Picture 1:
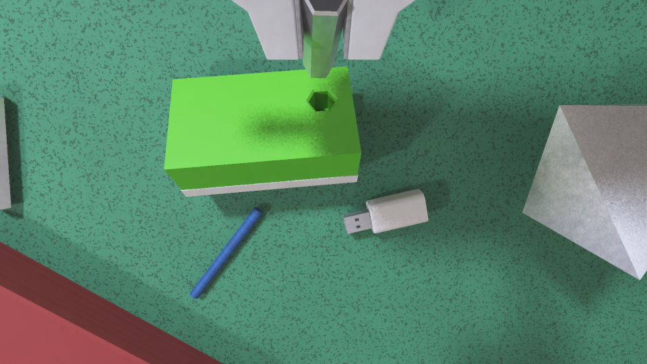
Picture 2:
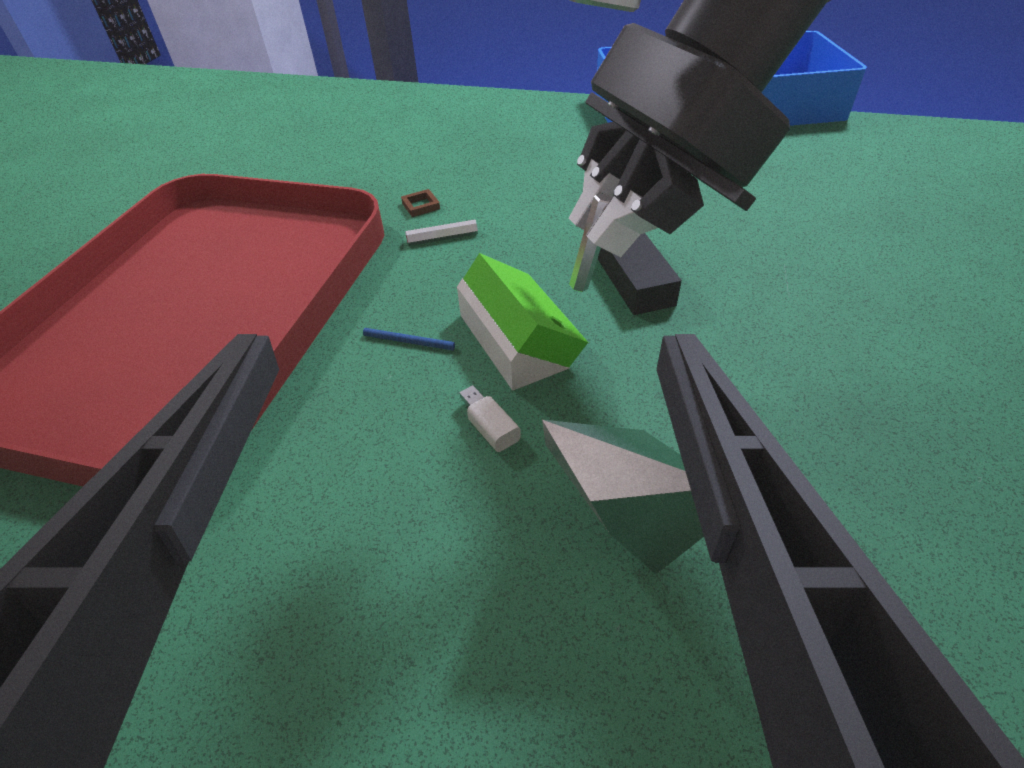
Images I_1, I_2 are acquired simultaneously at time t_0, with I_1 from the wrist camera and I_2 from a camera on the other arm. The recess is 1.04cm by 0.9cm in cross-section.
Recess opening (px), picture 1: (322, 99)
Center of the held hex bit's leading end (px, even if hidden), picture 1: (318, 65)
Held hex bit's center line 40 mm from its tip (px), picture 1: (323, 11)
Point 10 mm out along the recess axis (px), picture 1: (322, 82)
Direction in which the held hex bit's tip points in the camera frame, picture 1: [-0.04, -0.02, 1.00]
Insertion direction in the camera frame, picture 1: [0.00, 0.42, 0.91]
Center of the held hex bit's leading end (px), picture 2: (578, 287)
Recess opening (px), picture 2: (558, 322)
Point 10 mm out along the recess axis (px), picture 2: (569, 307)
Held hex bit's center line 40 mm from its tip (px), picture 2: (599, 214)
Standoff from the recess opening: 21 mm
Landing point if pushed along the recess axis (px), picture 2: (554, 320)
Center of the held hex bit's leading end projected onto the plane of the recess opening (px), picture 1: (319, 104)

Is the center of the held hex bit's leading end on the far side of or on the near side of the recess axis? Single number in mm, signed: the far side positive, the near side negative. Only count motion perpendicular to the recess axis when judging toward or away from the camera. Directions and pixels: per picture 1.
-2

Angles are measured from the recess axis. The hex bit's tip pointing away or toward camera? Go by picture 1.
away

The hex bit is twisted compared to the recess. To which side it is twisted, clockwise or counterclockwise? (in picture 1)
Clockwise

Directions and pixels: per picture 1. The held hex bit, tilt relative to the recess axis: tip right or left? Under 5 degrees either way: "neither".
neither

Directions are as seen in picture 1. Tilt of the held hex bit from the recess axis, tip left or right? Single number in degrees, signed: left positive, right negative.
2
